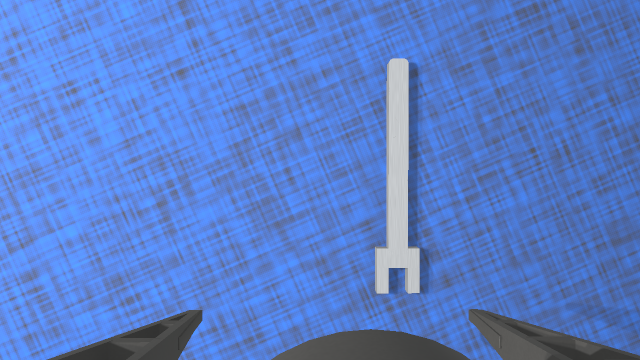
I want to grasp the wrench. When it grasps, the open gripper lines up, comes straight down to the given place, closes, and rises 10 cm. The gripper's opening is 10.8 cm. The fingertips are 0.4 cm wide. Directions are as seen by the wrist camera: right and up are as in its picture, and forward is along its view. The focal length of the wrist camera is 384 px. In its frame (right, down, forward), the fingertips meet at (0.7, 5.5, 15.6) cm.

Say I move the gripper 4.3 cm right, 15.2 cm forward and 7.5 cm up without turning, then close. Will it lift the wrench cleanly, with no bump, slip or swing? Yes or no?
Yes

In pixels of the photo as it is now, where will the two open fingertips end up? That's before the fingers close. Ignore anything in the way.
(315, 154) and (449, 154)

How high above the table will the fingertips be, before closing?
0.3 cm

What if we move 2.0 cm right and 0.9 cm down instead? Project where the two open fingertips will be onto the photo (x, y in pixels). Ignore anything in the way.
(252, 337) and (517, 336)

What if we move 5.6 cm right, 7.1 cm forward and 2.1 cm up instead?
(334, 236) and (516, 236)

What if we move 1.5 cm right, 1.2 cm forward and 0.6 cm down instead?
(245, 318) and (492, 317)

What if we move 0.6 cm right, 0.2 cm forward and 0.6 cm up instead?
(218, 298) and (480, 298)

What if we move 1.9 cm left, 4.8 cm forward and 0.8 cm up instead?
(195, 267) and (398, 267)

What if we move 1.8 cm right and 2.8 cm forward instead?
(258, 294) and (482, 293)

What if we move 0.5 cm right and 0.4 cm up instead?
(215, 304) and (481, 304)
